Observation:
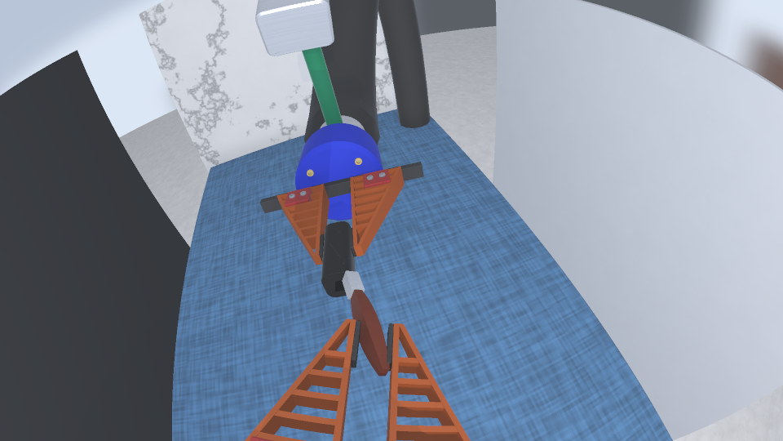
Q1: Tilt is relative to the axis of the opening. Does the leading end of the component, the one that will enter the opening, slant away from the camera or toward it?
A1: away
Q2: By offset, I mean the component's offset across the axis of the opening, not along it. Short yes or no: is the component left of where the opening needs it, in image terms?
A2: No
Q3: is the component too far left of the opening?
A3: no
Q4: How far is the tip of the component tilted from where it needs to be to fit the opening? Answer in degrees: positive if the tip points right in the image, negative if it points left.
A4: -11°
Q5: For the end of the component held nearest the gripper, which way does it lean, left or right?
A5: right
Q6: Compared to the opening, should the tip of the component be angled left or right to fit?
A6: Right.
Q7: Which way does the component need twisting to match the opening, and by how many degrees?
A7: Counterclockwise, 32°
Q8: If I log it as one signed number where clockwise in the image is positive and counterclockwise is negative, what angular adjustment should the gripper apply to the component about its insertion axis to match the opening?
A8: -32°
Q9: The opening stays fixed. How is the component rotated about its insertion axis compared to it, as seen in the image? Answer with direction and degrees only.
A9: clockwise 32 degrees
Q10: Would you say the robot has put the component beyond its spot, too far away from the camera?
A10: No
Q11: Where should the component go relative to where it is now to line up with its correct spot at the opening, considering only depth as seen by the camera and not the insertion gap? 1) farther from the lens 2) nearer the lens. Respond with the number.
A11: 1
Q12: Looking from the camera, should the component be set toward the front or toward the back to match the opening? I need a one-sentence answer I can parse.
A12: It should be set toward the back.
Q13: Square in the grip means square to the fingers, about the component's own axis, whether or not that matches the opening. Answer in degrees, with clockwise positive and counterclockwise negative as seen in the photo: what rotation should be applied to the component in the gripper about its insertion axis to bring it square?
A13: -16°
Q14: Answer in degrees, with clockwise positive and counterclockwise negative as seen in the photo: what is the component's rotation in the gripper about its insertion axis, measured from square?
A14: +16°
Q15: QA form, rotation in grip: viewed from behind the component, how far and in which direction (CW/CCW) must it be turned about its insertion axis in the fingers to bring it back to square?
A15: 16° CCW
